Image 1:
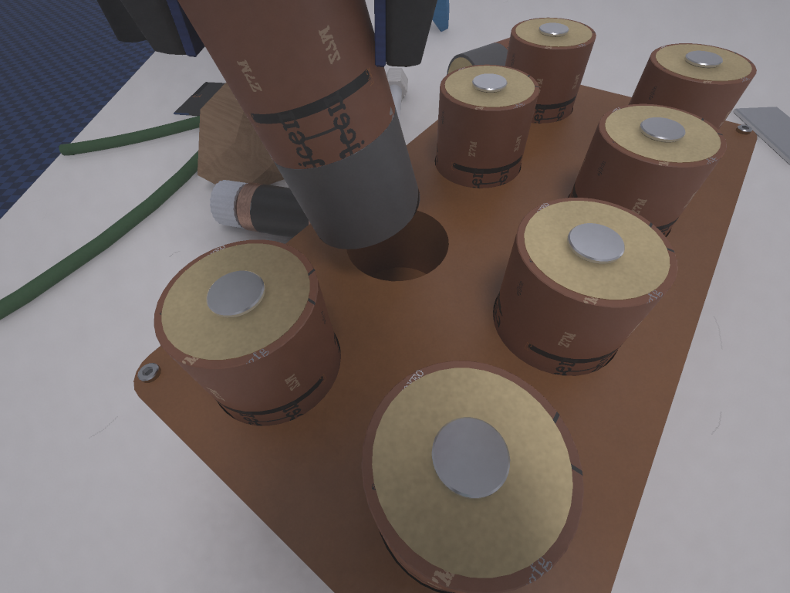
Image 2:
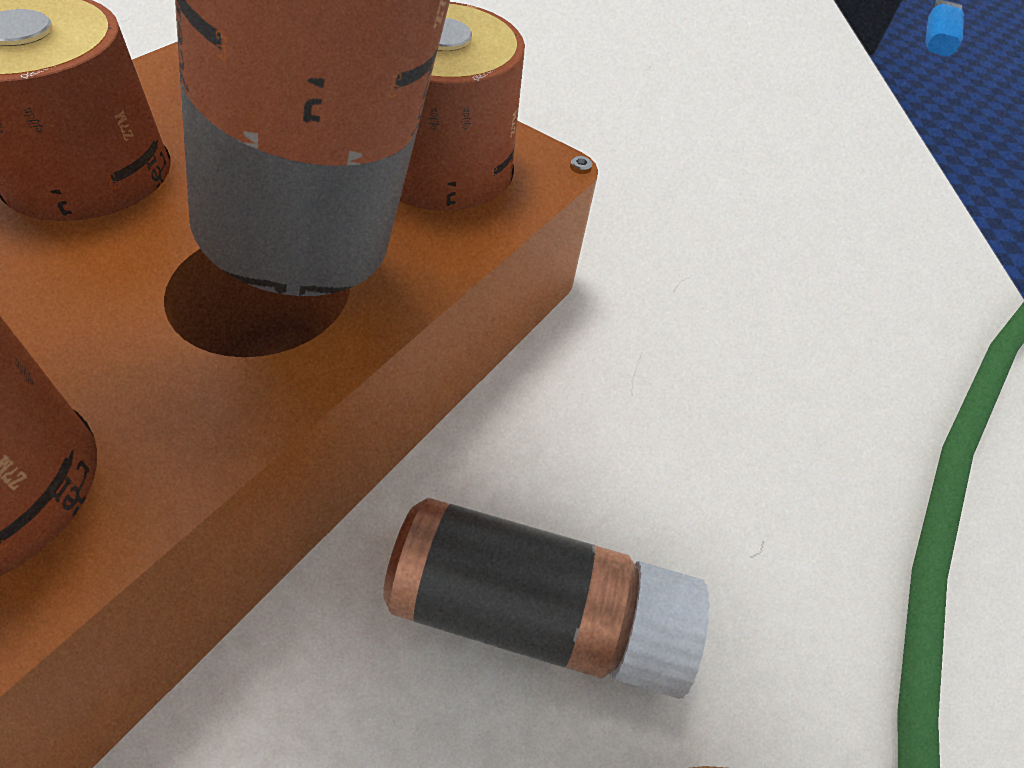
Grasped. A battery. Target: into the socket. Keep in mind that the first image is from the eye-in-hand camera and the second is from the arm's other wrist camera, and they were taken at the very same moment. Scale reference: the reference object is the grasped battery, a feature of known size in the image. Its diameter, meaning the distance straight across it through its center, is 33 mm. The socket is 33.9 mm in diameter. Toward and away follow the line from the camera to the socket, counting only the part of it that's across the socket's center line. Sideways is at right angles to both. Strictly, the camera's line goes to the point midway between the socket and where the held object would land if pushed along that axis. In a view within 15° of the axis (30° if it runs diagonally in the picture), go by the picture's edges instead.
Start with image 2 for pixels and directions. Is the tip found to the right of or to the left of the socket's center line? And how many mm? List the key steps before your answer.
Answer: Tip at (293, 225), socket at (259, 288)
Gap along the axis ≈ 15.0 mm
Pushed straight in, it lands at (307, 286)
Its miss has a component of 46.6 px to the right
Scale that way ≈ 5.44 px/mm
Offset = 46.6 / 5.44 = 8.6 mm
So: Right, 8.6 mm
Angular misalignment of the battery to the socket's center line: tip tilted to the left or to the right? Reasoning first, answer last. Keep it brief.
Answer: Tip at (293, 225)
30 mm back along its center line: (309, 67)
If it were straight, that would be at (256, 55)
The difference has a component of 48.1 px to the right
At about 7.38 px/mm, that's 48.1 / 7.38 = 6.5 mm
Its top leans asin(6.5 / 30) = 13° that way, so its tip points to the left
So: Left
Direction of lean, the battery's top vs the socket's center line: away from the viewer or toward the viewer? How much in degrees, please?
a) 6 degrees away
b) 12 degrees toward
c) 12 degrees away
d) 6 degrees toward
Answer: d
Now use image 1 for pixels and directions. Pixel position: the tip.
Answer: (366, 209)
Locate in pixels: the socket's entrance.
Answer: (397, 241)
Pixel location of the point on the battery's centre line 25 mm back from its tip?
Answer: (333, 133)
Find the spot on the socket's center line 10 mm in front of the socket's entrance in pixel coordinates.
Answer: (396, 218)
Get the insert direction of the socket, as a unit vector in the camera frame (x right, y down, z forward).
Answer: [0.04, 0.60, 0.80]
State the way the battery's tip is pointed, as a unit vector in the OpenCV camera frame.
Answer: [0.27, 0.59, 0.76]
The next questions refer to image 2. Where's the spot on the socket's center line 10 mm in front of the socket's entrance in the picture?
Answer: (247, 248)
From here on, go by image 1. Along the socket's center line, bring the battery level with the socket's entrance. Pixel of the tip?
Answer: (370, 245)
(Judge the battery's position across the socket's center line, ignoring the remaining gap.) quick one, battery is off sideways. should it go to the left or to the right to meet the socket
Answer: to the right
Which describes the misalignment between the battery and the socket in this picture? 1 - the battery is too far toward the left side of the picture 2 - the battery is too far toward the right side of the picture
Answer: 1
